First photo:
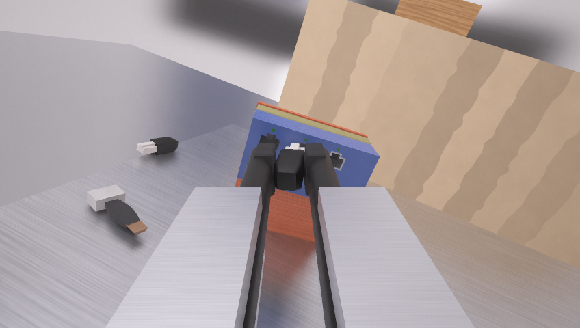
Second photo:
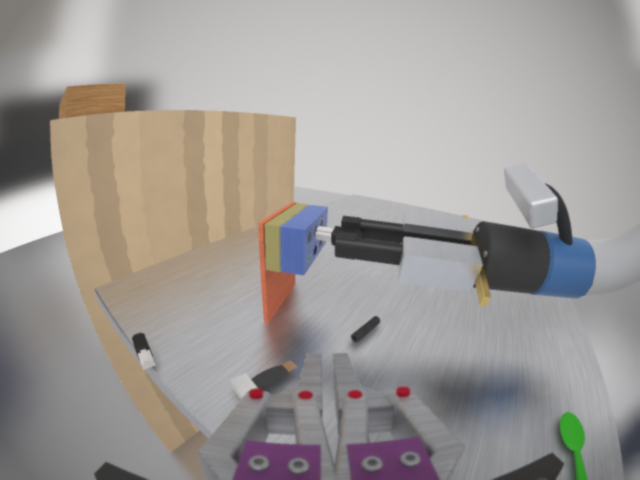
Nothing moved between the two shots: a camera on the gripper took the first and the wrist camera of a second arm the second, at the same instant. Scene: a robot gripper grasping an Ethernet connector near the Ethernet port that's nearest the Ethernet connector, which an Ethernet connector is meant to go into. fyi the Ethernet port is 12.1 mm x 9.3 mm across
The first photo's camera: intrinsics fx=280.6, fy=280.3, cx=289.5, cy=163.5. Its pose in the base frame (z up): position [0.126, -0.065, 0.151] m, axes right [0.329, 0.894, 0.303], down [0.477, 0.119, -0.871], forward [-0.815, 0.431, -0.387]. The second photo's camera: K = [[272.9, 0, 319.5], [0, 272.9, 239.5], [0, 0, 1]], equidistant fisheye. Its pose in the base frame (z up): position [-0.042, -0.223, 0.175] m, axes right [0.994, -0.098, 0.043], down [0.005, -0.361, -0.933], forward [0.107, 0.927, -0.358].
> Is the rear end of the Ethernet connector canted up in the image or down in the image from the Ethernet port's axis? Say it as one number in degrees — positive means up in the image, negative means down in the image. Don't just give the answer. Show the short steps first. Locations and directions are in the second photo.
Leading end at (317,232)
10 mm back along its center line: (328,234)
If it were straight, that would be at (328,234)
The difference has a component of 0.5 px down in the image
At about 1.1 px/mm, that's 0.5 / 1.1 = 0.5 mm
Its rear end leans asin(0.5 / 10) = 3° that way, so its leading end points up in the image
Final answer: -3

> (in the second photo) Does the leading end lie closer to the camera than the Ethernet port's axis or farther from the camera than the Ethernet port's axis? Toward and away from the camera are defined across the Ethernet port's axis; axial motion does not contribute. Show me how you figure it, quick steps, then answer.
The second photo: leading end at (317,232), Ethernet port at (315,231)
The first photo: leading end at (295,151), Ethernet port at (301,152)
Let g be the gap along the axis, d the offset away from the second photo's camera, and s the offset downward in the second photo
s ≈ 1.3 mm
In the second photo it looks 2.0 mm out along the axis: 0.97 g + 0.24 d = 2.0
In the first photo it looks -3.9 mm across the axis (right is positive): 0.72 d - 0.69 s = -3.9
Solving: g = 3.1 mm, d = -4.2 mm
Final answer: closer

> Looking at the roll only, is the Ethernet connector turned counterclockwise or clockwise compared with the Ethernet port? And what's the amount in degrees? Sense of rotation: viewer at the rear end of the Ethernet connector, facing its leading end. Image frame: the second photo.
18 deg counterclockwise
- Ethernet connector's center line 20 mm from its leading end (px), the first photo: (291,164)
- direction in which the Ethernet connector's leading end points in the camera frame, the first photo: [0.11, -0.37, 0.92]
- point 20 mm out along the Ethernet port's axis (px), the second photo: (336,233)
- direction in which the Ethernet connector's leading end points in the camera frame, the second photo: [-0.93, -0.17, 0.32]
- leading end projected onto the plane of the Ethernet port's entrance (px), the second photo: (314,232)
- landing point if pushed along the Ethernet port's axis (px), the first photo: (295,150)

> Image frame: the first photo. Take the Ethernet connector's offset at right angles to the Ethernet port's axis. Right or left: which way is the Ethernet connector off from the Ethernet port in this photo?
It's off to the left.

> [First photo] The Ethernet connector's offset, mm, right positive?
-4.0 mm
